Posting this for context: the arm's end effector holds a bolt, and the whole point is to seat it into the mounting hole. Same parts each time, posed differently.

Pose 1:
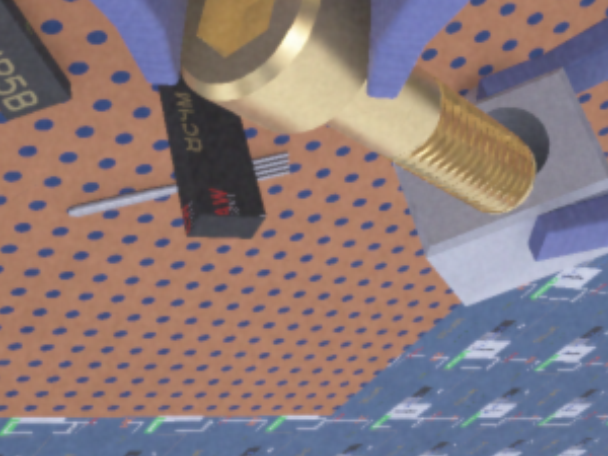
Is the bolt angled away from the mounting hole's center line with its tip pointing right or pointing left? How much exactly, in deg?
Right, 18 degrees
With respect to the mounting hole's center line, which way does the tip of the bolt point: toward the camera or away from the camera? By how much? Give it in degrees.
Toward, 6 degrees
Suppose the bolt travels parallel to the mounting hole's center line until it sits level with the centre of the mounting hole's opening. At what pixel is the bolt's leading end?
(506, 191)
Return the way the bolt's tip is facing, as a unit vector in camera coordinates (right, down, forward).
[0.57, 0.38, 0.73]
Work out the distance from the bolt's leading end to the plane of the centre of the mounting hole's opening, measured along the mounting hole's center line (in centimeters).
1.4 cm

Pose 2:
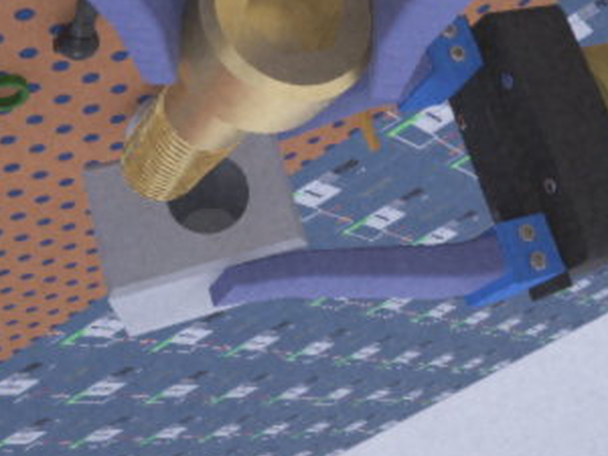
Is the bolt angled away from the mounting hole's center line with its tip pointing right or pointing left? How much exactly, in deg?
Left, 16 degrees
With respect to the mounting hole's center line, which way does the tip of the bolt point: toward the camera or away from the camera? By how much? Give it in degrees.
Away, 4 degrees
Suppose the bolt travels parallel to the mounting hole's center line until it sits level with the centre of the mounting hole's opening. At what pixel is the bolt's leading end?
(160, 173)
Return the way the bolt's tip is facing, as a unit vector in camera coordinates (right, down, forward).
[-0.39, 0.37, 0.85]
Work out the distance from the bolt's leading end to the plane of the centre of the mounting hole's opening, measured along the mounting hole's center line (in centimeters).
0.8 cm

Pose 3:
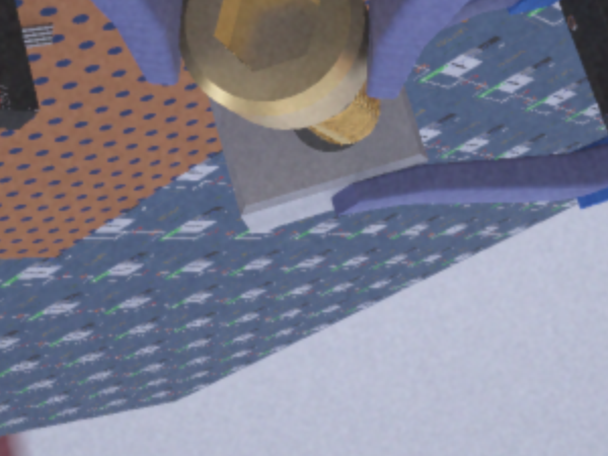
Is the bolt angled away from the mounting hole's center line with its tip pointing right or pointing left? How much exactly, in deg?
Right, 10 degrees
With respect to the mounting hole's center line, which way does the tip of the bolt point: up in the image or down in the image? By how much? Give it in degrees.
Up, 3 degrees
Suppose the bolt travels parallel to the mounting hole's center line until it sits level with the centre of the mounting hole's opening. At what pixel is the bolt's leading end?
(343, 109)
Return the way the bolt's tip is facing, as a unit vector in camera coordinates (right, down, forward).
[0.14, 0.21, 0.97]
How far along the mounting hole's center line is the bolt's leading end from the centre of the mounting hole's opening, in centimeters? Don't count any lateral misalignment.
Can't tell exactly from nearly end-on: probably 0 to 1.8 cm. A look from the side would help.

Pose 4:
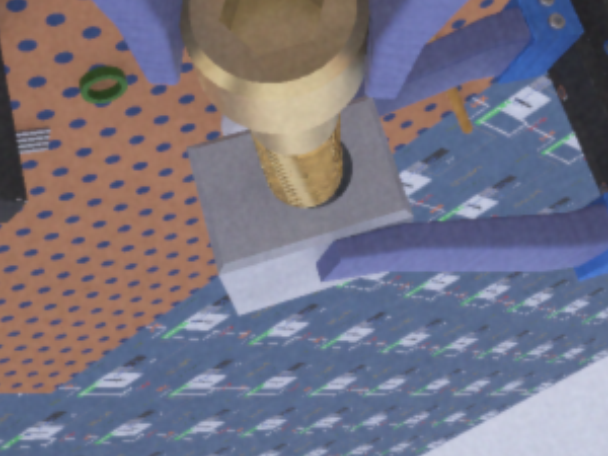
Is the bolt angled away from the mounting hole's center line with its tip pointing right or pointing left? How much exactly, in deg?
Right, 2 degrees
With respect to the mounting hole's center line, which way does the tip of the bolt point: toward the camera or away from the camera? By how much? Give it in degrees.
Away, 1 degree
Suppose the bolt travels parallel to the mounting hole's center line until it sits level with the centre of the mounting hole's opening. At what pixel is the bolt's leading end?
(304, 172)
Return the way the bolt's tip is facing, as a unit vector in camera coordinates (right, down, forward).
[0.02, 0.40, 0.92]
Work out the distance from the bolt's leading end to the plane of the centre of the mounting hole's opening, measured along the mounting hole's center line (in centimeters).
0.1 cm

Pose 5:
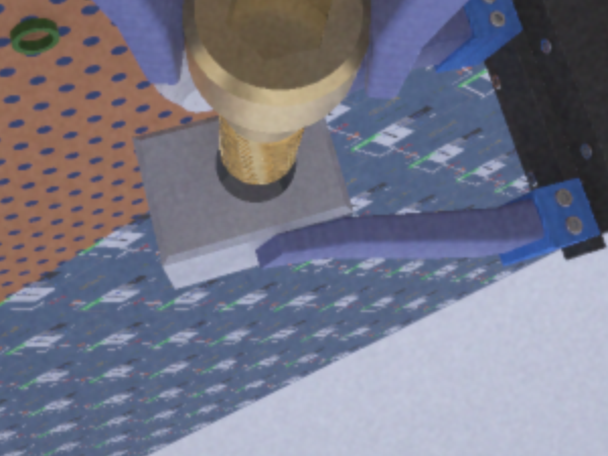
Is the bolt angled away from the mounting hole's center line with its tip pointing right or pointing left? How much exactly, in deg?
0 degrees
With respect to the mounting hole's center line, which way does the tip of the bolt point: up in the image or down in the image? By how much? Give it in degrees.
0 degrees
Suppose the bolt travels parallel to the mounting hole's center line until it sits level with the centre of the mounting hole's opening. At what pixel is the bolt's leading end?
(257, 153)
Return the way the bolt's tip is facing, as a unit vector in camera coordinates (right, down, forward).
[-0.11, 0.33, 0.94]
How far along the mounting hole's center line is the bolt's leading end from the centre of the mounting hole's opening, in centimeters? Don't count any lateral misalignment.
Can't tell exactly from nearly end-on: probably 0 to 2.2 cm. A look from the side would help.
